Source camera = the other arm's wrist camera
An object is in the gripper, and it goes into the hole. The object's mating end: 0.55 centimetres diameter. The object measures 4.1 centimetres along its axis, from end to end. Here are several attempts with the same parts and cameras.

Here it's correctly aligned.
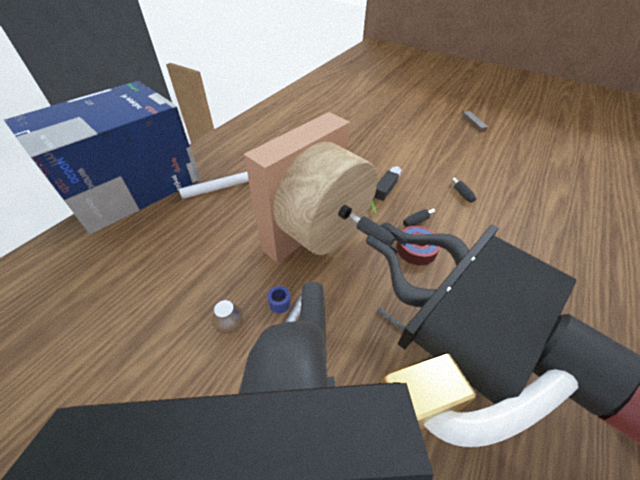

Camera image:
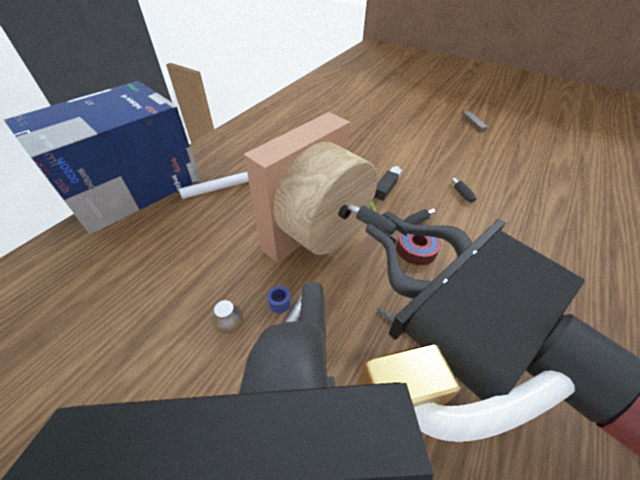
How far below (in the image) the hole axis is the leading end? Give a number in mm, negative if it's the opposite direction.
-6.1
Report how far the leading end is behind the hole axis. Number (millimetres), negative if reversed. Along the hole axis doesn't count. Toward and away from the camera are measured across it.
-7.4
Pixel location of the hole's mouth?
(347, 213)

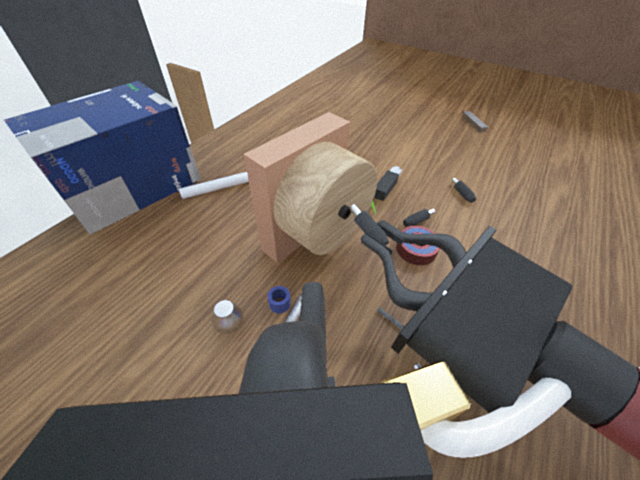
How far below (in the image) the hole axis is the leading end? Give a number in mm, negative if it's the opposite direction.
-6.9
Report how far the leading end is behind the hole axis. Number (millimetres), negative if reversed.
-7.9
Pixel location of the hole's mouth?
(347, 213)

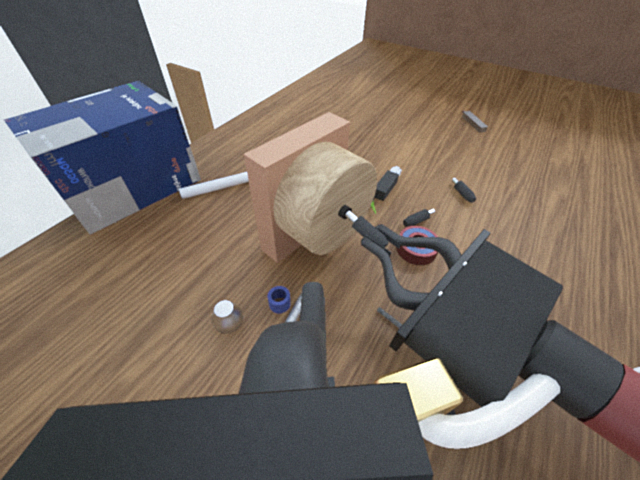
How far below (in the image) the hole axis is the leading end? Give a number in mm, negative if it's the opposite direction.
-0.4
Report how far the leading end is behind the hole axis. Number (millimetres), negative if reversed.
-2.9
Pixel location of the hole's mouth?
(347, 213)

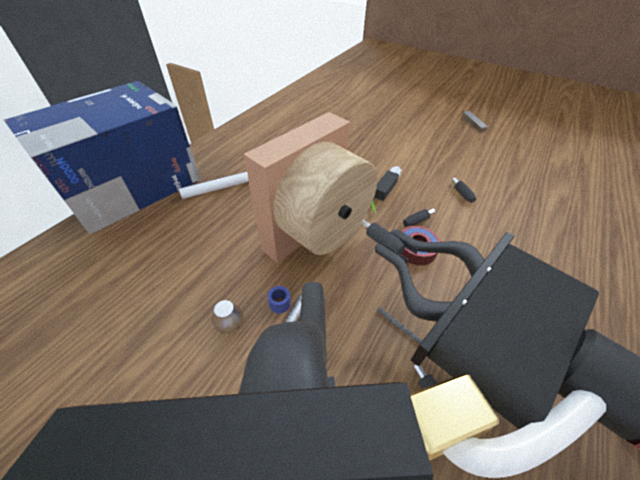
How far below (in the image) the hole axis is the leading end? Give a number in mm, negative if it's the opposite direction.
-0.6
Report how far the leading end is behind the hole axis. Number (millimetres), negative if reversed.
-1.3
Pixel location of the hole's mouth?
(347, 213)

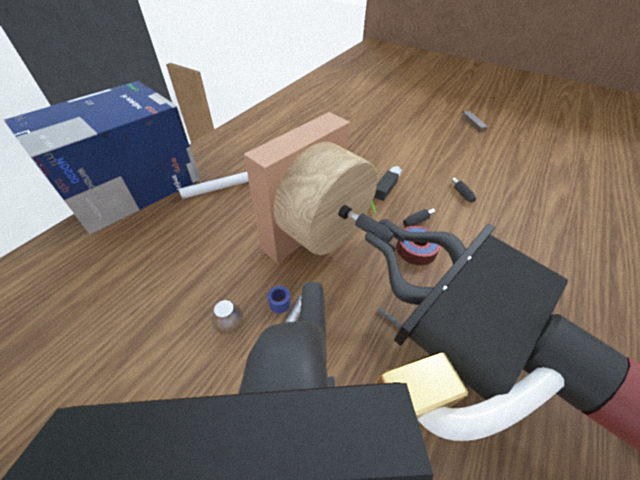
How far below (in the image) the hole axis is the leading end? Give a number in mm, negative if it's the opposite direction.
-0.9
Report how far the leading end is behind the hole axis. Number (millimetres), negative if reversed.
0.9
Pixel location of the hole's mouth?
(347, 213)

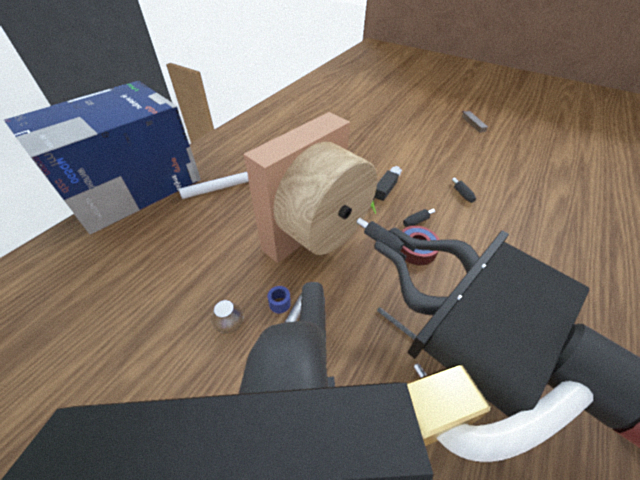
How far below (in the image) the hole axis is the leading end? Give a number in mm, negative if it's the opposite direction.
0.0
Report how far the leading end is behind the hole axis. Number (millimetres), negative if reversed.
0.0
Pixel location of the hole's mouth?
(347, 213)

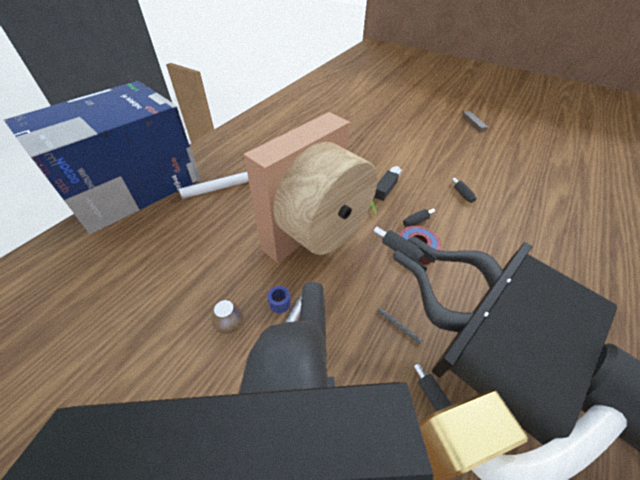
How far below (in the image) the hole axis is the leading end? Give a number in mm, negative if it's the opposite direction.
-1.4
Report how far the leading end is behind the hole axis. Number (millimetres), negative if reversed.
-1.5
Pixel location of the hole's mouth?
(347, 213)
